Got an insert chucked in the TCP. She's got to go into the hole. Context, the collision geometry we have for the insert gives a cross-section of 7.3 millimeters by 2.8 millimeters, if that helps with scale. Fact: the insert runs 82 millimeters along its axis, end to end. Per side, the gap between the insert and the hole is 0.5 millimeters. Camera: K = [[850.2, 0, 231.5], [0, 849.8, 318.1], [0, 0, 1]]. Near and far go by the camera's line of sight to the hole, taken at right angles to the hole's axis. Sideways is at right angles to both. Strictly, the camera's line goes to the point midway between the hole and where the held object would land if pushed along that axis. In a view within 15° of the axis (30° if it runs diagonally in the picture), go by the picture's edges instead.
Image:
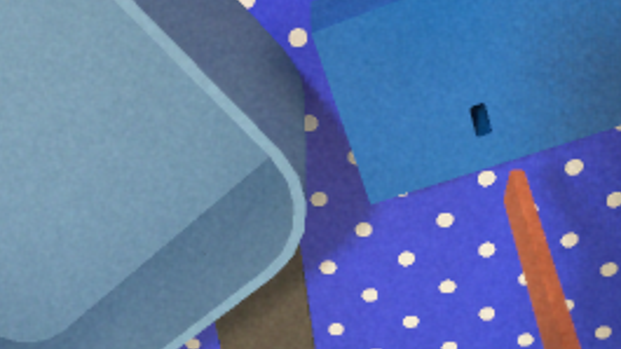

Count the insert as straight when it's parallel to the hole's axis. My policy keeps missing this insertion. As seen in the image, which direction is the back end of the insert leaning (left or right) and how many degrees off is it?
Left, 4 degrees

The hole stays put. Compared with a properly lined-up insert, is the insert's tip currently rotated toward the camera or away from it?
The tip is rotated 5° toward the camera.

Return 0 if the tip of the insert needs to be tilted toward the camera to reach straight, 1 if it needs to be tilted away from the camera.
1

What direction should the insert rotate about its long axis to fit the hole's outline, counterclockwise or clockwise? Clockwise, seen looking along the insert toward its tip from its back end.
Counterclockwise

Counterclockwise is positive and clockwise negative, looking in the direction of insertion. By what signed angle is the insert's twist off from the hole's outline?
-22°

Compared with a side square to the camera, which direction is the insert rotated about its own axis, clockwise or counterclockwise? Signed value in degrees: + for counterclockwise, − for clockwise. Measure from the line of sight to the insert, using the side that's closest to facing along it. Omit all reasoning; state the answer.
-25

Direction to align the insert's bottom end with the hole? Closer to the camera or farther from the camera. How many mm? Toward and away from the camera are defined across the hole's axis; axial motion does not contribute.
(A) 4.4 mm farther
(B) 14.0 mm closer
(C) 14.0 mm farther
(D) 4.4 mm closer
A

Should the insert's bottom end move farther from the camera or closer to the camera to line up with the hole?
Farther

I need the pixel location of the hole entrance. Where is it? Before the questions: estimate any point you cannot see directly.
(480, 120)

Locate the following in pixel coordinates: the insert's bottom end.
(513, 185)

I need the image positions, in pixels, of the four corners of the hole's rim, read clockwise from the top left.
(468, 107), (484, 101), (492, 133), (476, 138)

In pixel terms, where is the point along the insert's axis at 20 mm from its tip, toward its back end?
(532, 247)

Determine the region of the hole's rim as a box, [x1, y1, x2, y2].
[468, 101, 492, 138]

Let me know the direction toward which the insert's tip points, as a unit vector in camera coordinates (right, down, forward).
[0.08, -0.67, 0.74]

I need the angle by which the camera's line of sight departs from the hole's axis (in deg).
25

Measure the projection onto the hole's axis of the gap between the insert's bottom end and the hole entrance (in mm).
42.5

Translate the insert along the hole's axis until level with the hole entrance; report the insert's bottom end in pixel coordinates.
(476, 103)

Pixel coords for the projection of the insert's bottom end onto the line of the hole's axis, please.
(517, 204)
